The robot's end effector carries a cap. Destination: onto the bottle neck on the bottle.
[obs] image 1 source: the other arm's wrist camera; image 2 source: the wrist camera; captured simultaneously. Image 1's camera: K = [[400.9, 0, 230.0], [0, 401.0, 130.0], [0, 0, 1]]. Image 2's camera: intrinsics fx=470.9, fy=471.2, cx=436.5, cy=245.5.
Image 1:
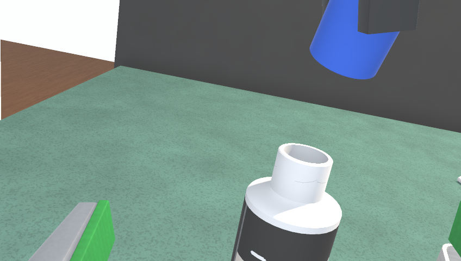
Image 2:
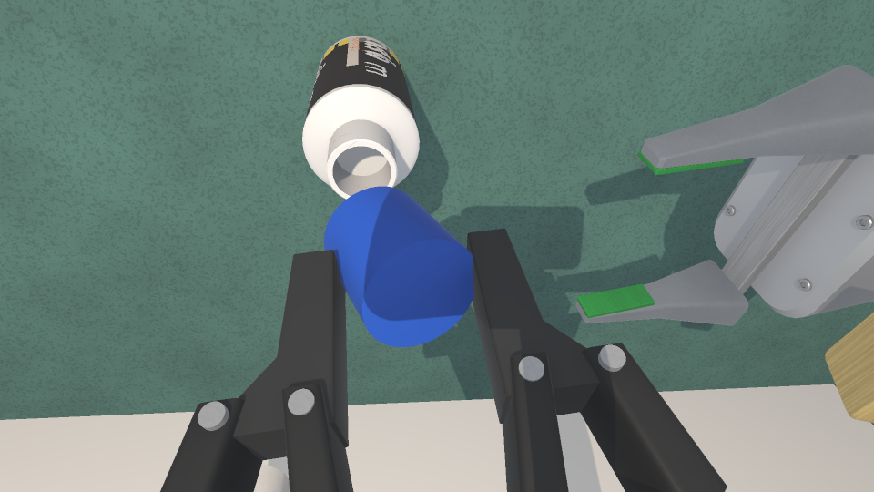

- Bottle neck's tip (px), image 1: [305, 153]
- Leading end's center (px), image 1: [342, 59]
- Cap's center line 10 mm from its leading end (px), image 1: [353, 37]
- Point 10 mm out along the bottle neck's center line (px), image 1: [311, 132]
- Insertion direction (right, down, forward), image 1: [-0.18, 0.93, 0.32]
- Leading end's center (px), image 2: [375, 234]
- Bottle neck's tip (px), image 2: [362, 173]
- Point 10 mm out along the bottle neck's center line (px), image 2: [362, 187]
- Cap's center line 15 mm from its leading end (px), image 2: [397, 262]
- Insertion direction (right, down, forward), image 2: [-0.13, -0.59, 0.80]
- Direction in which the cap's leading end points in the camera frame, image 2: [-0.45, -0.46, 0.76]
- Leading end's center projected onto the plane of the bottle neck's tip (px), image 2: [372, 162]
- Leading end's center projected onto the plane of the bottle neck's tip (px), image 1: [315, 158]
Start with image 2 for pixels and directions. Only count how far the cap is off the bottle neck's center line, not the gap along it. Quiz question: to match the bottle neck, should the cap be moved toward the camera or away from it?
Away from it
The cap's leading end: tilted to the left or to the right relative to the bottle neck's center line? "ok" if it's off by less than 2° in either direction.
Left
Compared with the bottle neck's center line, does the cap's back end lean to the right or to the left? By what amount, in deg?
19° right
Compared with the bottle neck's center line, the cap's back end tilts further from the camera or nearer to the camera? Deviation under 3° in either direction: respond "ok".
Nearer
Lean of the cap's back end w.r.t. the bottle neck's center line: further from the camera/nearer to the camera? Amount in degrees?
6° nearer
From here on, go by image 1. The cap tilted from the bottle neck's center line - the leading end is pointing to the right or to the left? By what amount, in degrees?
10° left
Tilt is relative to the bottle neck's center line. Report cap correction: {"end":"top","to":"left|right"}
{"end":"top","to":"left"}
